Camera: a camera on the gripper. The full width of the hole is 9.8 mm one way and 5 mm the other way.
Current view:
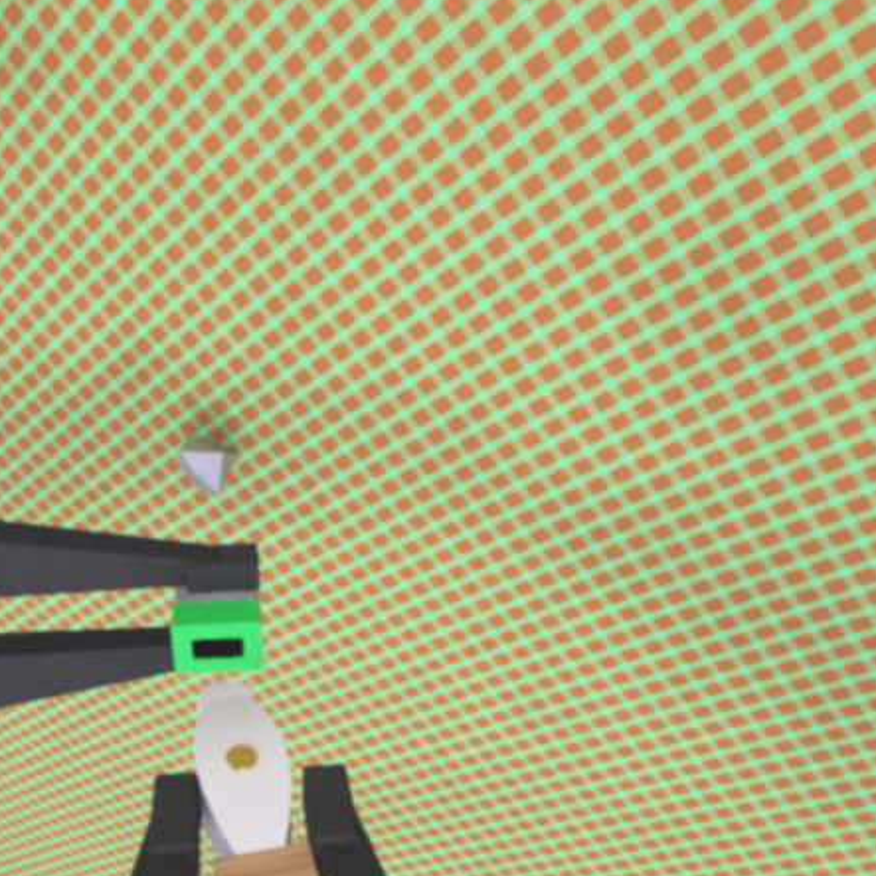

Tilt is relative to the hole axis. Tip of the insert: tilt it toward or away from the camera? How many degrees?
Toward, 2°
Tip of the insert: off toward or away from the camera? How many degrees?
Away, 2°
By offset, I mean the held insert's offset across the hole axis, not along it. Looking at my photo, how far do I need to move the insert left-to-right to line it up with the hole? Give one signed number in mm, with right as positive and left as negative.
-0.7 mm
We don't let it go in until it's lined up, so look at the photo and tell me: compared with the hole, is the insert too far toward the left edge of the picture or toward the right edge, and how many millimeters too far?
Toward the right edge, 0.7 mm
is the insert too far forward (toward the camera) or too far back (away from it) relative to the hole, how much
too far forward, 4.1 mm
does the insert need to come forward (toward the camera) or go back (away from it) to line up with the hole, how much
back, 4.1 mm
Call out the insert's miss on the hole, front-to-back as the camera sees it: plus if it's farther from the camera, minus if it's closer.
-4.1 mm
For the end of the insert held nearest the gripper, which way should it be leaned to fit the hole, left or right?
left
